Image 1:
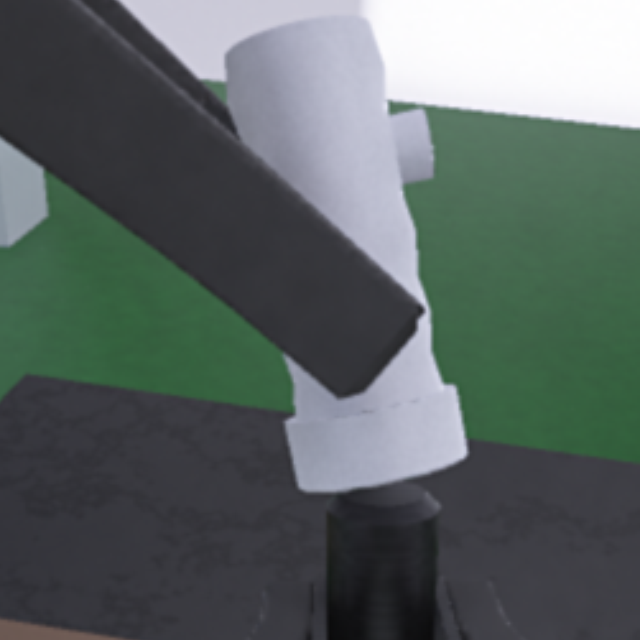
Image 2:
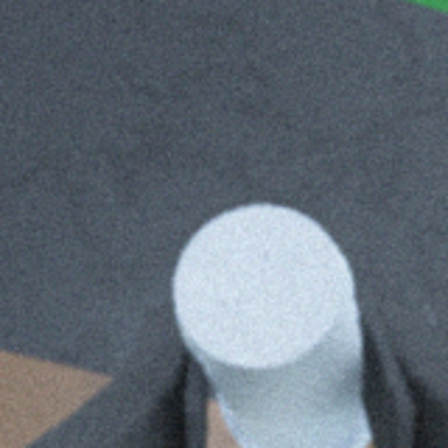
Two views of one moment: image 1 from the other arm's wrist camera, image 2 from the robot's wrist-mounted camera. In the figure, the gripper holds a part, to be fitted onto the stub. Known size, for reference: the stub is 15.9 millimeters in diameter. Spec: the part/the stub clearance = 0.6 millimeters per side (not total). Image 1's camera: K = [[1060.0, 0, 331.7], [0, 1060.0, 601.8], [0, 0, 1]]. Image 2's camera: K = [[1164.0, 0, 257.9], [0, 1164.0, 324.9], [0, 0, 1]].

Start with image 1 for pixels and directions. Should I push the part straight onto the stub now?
No. Swing the part's tail end 12 degrees right and 8 degrees toward the camera, pivoting on its leading end. Then push it straight on.
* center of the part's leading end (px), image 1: (382, 471)
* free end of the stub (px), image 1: (383, 492)
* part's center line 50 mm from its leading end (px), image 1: (305, 82)
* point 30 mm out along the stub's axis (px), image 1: (387, 266)
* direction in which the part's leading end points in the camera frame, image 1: [0.21, 0.95, 0.25]
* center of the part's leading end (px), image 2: (303, 402)
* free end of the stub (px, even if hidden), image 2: (302, 410)
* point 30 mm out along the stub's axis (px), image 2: (312, 313)
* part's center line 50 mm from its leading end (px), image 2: (263, 298)
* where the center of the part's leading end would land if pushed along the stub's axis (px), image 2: (302, 410)
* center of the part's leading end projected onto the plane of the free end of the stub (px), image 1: (382, 492)
